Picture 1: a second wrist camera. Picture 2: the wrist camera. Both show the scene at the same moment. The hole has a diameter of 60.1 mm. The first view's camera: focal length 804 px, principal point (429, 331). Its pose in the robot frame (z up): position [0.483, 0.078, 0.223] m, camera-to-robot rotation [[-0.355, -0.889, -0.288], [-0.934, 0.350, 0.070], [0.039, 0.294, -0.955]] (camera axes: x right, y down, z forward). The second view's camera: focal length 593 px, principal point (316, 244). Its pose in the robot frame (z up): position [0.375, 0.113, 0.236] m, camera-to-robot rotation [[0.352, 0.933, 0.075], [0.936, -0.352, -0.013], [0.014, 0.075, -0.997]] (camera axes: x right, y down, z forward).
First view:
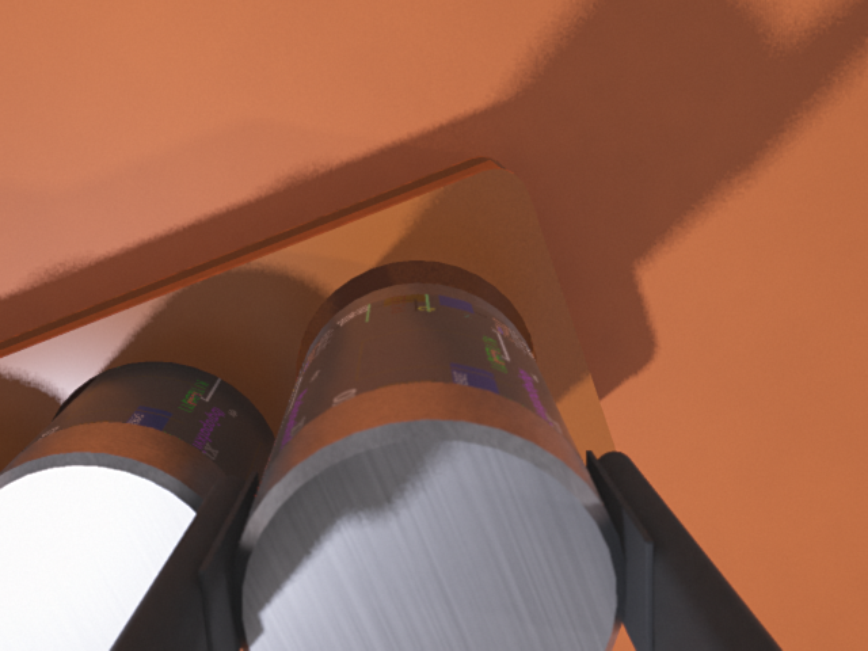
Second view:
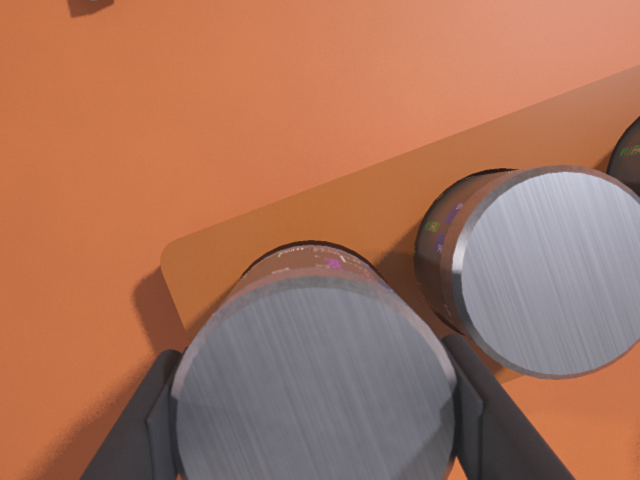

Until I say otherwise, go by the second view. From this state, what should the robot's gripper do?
It's lined up and straight, so guide it straight in.
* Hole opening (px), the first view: (417, 378)
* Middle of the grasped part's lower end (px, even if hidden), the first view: (419, 397)
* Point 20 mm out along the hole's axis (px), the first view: (419, 409)
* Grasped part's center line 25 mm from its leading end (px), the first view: (421, 442)
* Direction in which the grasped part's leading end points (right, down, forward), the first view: [-0.03, -0.29, 0.96]
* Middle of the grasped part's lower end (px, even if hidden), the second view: (311, 331)
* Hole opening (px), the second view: (311, 327)
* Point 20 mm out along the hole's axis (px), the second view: (312, 341)
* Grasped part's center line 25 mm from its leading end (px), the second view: (312, 351)
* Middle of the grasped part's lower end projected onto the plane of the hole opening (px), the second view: (311, 324)
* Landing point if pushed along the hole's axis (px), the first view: (418, 382)
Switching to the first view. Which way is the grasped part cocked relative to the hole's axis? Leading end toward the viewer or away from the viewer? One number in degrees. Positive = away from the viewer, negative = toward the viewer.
0
